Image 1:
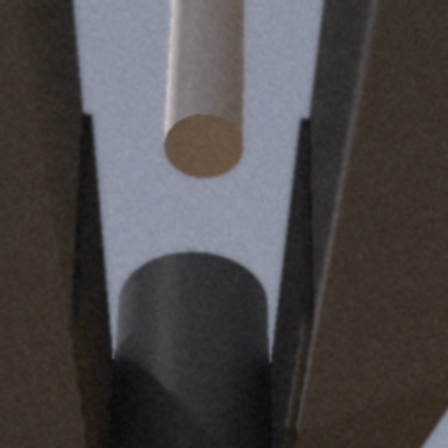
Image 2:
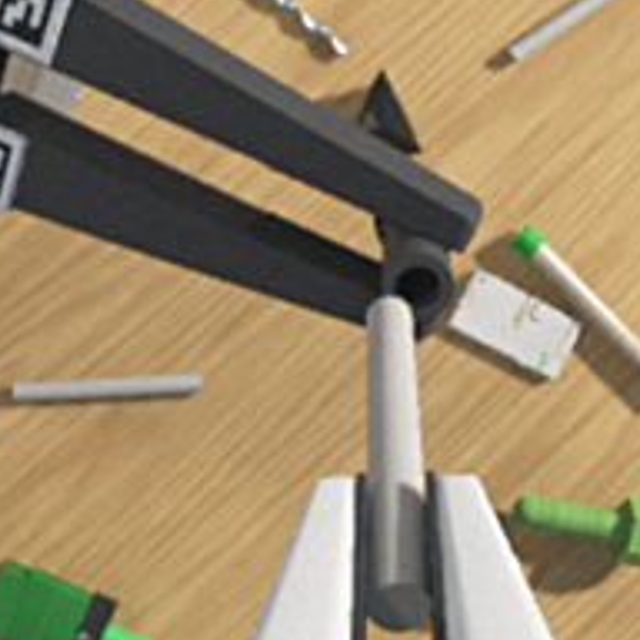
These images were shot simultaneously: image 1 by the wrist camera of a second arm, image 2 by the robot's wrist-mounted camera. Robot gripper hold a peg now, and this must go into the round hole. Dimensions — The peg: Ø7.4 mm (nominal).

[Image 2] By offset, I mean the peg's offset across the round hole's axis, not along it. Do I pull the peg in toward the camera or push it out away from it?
Push it out away from the camera, 1.5 mm.
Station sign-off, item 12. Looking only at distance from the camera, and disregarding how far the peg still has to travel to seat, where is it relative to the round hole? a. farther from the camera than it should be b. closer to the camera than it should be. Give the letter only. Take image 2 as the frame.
b
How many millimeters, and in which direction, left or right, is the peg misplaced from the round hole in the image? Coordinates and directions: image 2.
5.3 mm, left
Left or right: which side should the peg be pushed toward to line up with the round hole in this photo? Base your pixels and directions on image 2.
right
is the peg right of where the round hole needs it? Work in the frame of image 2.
no
